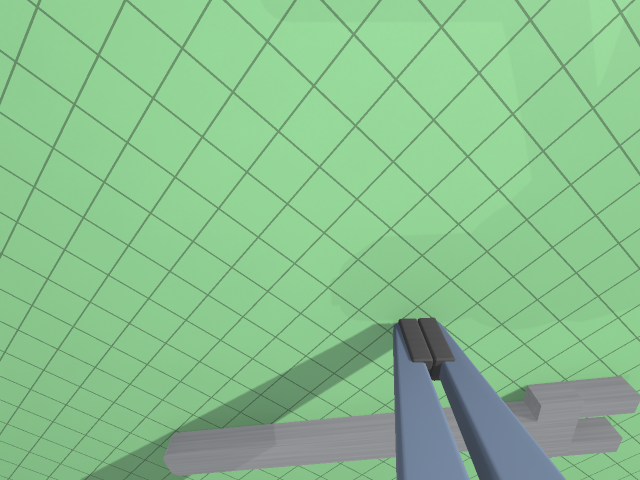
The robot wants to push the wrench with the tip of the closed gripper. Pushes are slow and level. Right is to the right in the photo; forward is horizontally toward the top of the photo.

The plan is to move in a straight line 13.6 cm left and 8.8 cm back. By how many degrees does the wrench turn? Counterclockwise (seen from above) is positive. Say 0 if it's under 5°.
0
